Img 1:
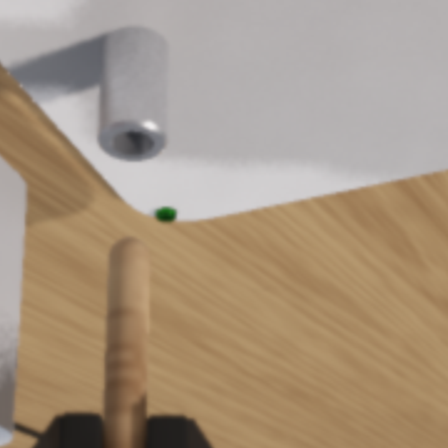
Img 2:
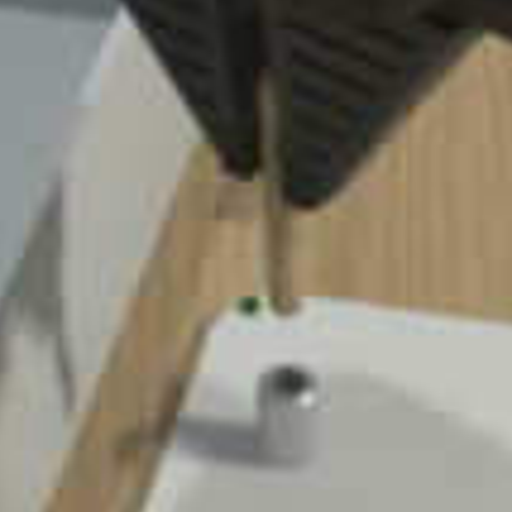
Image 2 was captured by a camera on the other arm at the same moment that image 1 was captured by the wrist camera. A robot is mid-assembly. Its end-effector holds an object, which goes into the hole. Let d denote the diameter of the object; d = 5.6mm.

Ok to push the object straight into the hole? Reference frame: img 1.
Yes. It's lined up and straight, so push it straight in.
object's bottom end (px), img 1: (129, 239)
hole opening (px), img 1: (132, 143)
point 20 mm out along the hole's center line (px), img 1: (128, 278)
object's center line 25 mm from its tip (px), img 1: (124, 418)
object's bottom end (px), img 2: (285, 313)
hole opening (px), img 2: (287, 382)
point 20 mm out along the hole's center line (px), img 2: (285, 284)
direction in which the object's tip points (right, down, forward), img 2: [-0.02, 0.66, 0.75]
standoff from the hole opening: 14.3 mm
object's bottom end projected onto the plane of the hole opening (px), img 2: (287, 382)
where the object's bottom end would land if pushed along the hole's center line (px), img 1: (132, 144)
